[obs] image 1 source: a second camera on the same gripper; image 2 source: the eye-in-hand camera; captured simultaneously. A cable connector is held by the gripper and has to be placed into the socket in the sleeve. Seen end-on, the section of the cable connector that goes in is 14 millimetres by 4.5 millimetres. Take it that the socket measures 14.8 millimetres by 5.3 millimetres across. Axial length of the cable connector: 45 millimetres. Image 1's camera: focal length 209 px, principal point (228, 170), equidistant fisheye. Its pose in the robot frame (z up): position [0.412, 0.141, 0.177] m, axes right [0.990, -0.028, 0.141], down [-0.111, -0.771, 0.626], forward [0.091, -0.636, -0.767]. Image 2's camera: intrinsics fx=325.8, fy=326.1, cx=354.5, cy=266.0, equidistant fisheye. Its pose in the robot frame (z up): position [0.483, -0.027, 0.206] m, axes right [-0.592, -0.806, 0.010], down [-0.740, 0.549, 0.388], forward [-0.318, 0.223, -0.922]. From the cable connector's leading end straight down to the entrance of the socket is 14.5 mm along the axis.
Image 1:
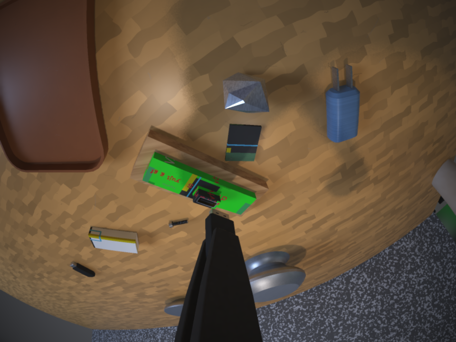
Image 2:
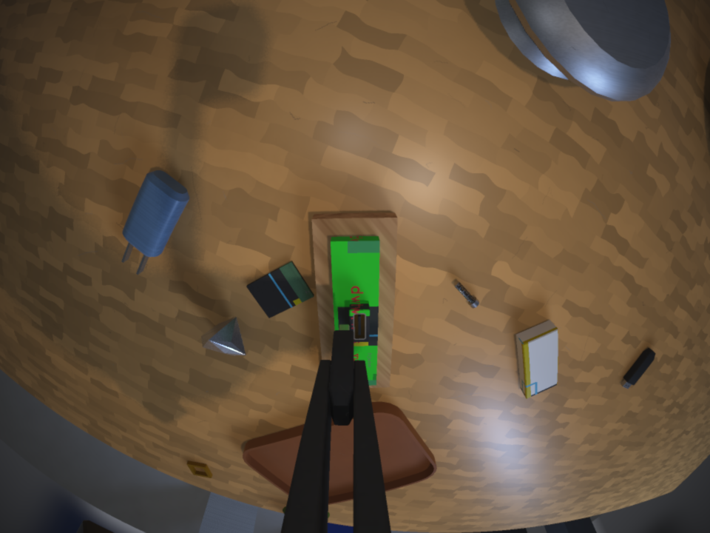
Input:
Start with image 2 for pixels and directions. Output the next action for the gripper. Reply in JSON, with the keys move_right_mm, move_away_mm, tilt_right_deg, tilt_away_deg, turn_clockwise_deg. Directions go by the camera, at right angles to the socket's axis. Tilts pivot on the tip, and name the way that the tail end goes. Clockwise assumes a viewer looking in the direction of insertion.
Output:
{"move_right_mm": 7.3, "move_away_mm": 4.3, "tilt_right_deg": 1, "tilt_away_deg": -4, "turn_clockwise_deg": -1}

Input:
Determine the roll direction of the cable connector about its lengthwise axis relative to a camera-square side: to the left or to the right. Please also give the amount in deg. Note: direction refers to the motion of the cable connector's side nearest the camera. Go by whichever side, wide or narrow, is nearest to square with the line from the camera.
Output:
Left, 2.9 deg
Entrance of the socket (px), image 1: (207, 202)
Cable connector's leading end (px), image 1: (219, 213)
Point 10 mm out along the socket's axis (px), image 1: (208, 212)
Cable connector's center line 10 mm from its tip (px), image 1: (219, 224)
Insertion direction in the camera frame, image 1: [-0.14, -0.63, 0.77]
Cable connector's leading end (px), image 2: (344, 336)
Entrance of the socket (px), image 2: (359, 326)
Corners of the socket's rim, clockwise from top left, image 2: (354, 314), (365, 314), (364, 338), (354, 338)
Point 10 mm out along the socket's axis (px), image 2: (360, 338)
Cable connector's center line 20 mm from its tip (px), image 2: (343, 367)
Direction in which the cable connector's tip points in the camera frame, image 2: [0.00, -0.45, 0.89]
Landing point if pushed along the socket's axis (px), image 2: (345, 319)
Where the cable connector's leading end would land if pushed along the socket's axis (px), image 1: (216, 198)

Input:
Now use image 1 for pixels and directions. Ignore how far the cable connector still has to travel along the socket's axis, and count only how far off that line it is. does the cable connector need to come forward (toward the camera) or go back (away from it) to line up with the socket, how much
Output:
back, 3.4 mm

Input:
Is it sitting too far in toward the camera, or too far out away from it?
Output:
Too far in toward the camera

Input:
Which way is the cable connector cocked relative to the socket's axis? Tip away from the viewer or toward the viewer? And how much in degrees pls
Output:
Away, 2.9 deg

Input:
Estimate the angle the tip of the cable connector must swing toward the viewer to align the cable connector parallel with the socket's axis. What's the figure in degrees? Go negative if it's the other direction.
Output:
2.9
